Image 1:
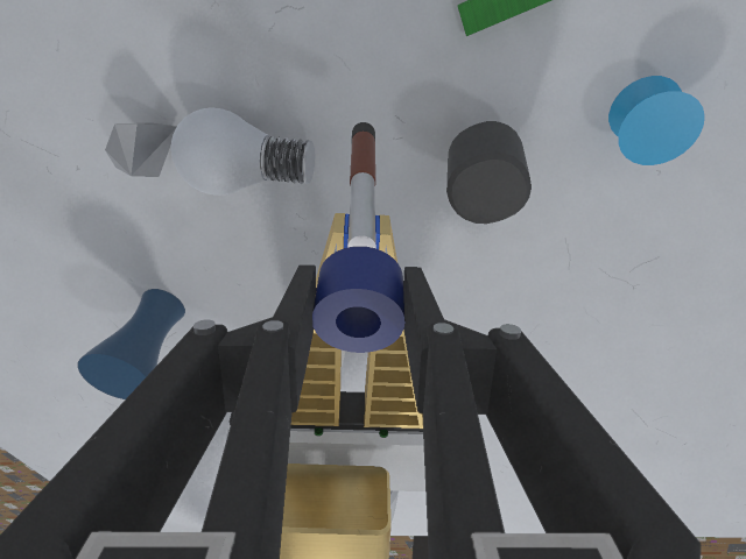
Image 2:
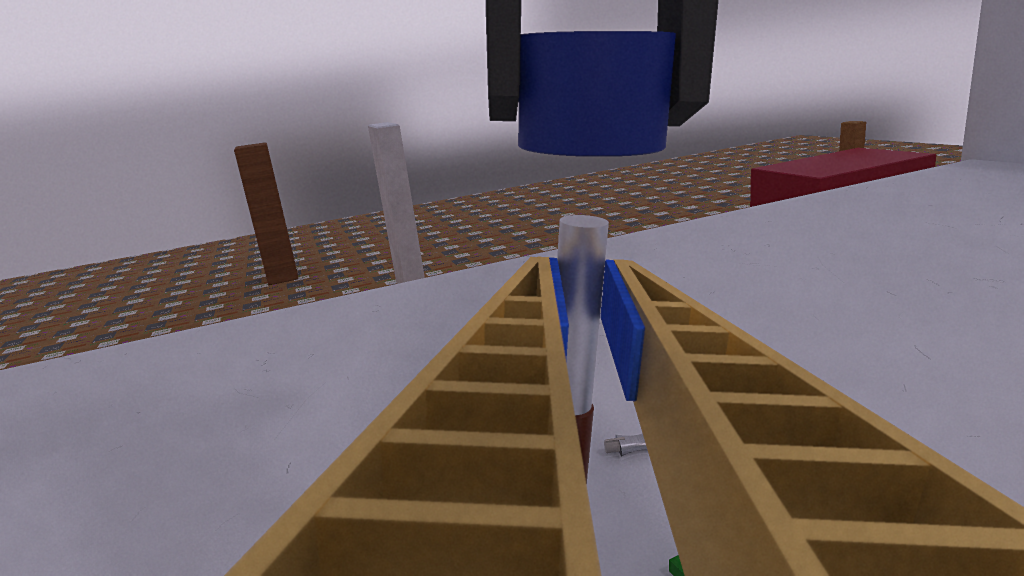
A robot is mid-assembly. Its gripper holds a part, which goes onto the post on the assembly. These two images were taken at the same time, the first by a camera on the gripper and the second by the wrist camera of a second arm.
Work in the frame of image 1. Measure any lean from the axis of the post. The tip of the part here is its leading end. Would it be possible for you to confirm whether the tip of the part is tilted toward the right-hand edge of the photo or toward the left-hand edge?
It is tilted toward the right-hand edge.
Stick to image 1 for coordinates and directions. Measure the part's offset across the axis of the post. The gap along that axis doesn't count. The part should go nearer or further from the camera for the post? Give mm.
Nearer, 1.5 mm.
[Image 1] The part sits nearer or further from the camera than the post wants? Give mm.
Further, 1.5 mm.
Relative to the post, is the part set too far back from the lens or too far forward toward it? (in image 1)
Too far back from the lens, 1.5 mm.
